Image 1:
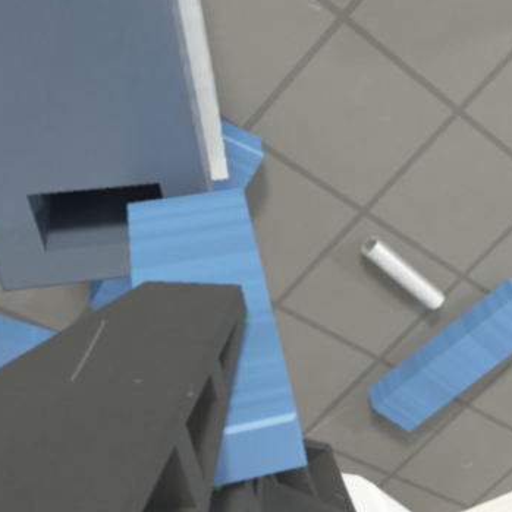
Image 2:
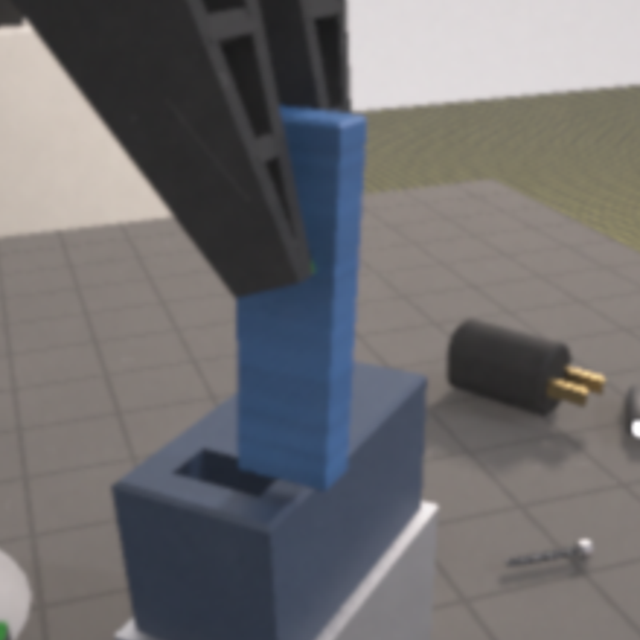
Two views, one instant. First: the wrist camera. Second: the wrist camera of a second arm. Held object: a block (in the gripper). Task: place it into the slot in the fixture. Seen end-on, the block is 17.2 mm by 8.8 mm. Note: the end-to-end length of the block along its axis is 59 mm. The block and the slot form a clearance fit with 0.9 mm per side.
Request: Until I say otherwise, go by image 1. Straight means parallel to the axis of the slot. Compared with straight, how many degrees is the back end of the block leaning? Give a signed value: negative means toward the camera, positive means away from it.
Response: -4°
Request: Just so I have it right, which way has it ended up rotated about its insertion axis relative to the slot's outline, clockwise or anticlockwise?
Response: Anticlockwise
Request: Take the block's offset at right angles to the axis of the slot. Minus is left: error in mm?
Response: 13.1 mm
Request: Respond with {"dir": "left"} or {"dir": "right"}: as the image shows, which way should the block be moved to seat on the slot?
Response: {"dir": "left"}
